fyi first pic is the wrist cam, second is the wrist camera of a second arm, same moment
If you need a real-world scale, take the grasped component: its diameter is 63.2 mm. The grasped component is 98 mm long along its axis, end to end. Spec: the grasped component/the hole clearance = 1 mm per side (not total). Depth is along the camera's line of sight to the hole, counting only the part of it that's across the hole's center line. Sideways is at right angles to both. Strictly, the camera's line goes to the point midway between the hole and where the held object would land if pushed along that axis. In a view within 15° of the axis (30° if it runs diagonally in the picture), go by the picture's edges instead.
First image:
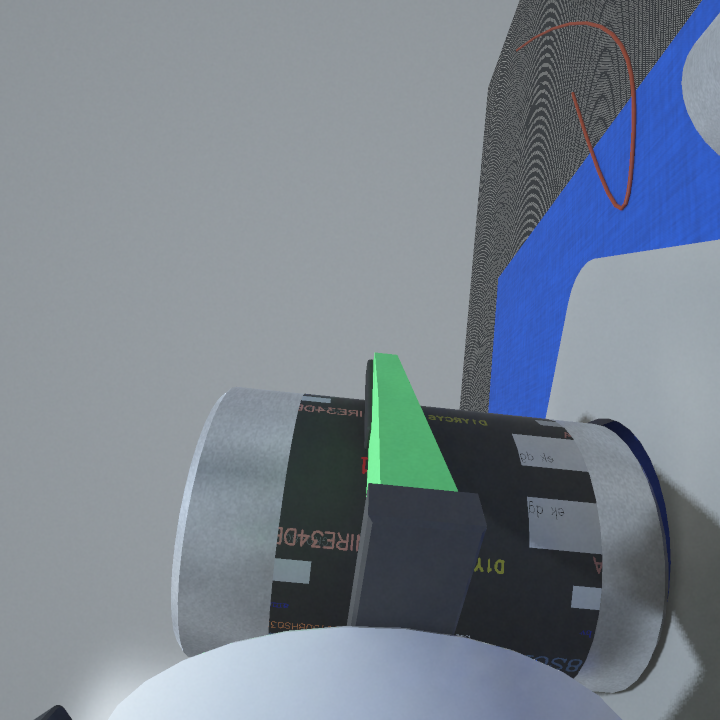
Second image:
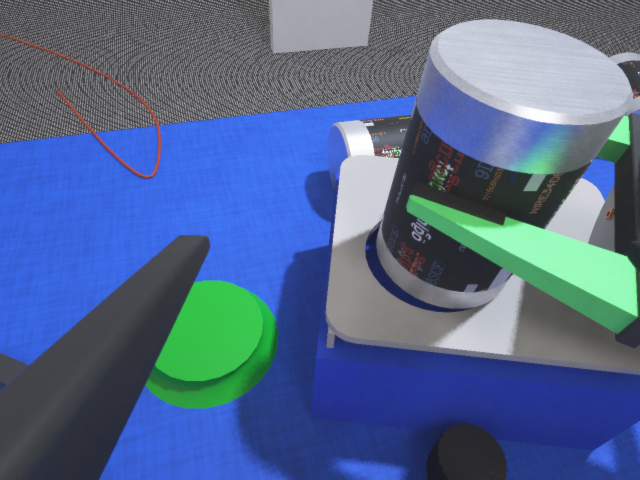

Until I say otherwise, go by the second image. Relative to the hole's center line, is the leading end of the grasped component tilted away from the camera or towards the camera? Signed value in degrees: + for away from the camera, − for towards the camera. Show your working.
If it were straight, the grasped component would be seen about 44° from end-on
It's seen about 44° from end-on
Its back end leans 44 - 44 = 0°
So: 0
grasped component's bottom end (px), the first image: (593, 547)
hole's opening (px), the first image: (593, 540)
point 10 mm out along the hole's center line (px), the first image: (555, 535)
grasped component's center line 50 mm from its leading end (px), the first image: (401, 529)
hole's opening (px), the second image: (431, 255)
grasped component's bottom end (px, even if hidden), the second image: (440, 254)
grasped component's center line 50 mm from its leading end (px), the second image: (477, 175)
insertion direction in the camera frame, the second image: [-0.05, 0.68, 0.73]
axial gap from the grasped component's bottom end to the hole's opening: 1.6 mm
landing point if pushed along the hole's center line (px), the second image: (439, 256)
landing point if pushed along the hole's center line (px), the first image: (599, 548)
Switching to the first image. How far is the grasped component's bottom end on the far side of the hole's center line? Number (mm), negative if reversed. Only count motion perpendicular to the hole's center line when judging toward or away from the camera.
-3.4
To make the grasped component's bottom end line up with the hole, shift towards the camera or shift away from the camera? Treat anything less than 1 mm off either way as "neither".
away
